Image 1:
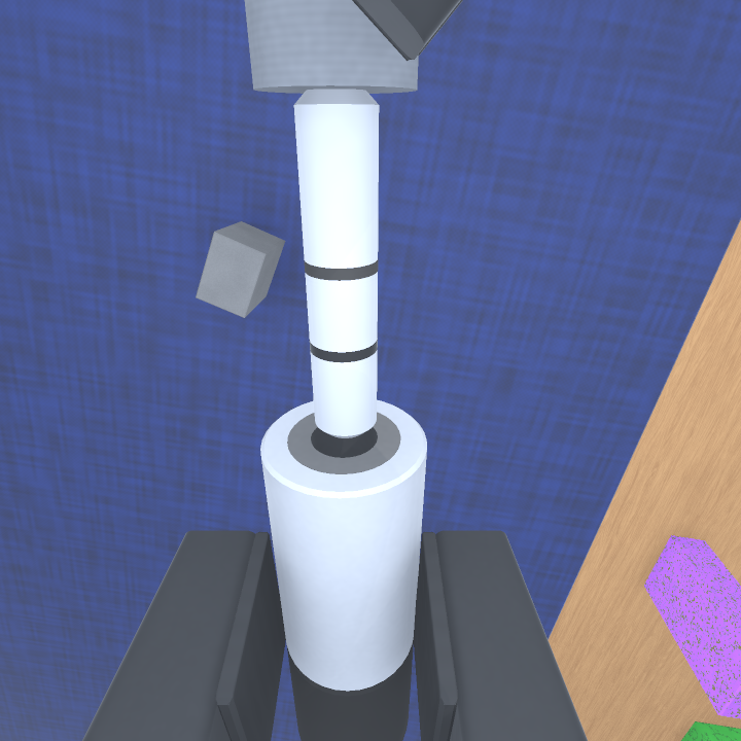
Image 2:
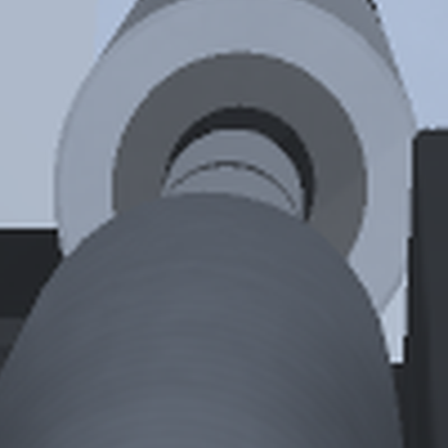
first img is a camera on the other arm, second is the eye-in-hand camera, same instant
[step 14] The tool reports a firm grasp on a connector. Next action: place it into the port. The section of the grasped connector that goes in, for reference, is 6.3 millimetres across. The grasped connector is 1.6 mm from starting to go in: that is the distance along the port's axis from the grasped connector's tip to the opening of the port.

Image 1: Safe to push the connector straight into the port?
Yes. It's lined up and straight, so slide it straight in.
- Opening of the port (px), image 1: (344, 437)
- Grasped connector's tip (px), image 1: (346, 425)
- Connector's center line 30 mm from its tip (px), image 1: (336, 90)
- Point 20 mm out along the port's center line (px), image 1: (338, 247)
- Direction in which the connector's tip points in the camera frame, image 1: [0.00, 0.88, 0.47]
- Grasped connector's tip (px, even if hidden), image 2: (233, 198)
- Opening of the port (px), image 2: (239, 185)
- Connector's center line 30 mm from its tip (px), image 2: (203, 391)
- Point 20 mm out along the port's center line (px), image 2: (226, 292)
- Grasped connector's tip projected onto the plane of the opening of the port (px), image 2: (234, 190)
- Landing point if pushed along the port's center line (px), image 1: (346, 438)
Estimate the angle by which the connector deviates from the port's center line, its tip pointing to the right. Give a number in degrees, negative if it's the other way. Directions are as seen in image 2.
0
